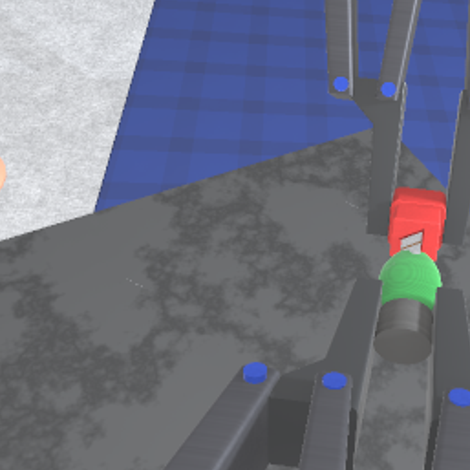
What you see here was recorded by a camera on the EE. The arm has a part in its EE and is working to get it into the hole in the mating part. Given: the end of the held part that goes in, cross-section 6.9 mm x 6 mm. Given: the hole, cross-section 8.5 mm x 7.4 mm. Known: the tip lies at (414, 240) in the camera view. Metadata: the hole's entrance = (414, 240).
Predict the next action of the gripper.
It's lined up and straight, so slide it straight in.

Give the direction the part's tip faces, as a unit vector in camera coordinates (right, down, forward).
[0.11, -0.44, 0.89]

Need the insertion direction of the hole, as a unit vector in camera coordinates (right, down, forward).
[0.11, -0.44, 0.89]

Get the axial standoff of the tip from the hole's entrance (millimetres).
0 mm

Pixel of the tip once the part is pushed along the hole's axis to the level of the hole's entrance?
(414, 240)

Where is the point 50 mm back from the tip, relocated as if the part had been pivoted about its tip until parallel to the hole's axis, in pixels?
(404, 329)
